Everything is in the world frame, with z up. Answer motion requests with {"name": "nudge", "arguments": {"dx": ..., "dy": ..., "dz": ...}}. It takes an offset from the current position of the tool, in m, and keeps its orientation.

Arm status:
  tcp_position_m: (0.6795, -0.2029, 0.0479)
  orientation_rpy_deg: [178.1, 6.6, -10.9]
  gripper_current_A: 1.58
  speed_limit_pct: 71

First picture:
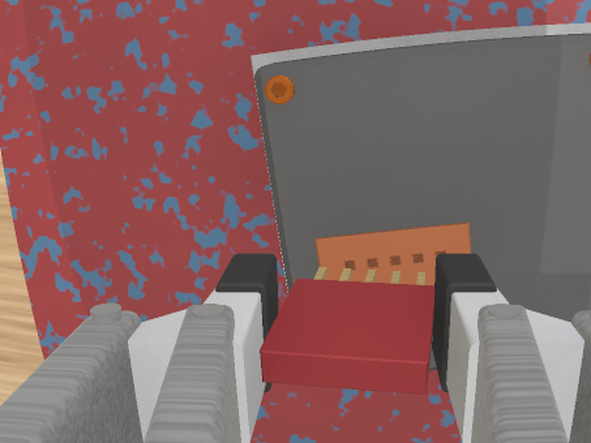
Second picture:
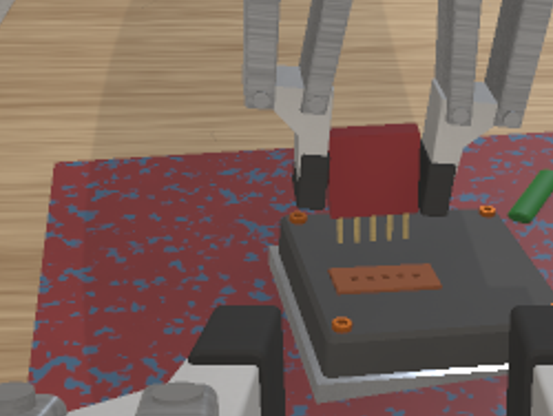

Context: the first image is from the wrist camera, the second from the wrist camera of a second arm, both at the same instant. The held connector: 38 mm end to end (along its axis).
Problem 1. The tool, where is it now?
(0.6795, -0.2029, 0.0479)
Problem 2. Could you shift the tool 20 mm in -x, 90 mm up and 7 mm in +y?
{"name": "nudge", "arguments": {"dx": -0.0200, "dy": 0.0070, "dz": 0.0900}}
